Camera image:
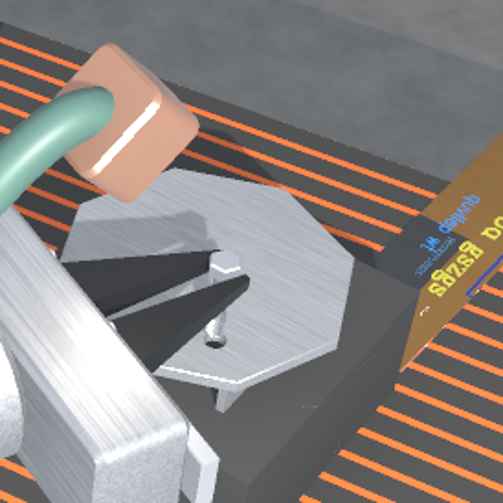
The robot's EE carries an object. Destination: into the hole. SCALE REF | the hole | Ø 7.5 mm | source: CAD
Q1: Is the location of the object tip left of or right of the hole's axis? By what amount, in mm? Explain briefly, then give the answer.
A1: Tip at (214, 331), hole at (215, 340)
Gap along the axis ≈ 3.5 mm
Pushed straight in, it lands at (213, 339)
Its miss has a component of 2.1 px left
Scale that way ≈ 3.17 px/mm
Offset = 2.1 / 3.17 = 0.7 mm
Answer: left, 0.7 mm

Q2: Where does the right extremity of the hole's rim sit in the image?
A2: (226, 341)

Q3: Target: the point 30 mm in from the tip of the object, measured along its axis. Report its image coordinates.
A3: (225, 263)

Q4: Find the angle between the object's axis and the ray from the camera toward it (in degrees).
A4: 45 degrees

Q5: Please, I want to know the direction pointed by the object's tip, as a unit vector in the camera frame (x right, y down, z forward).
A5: [0.01, 0.69, 0.72]
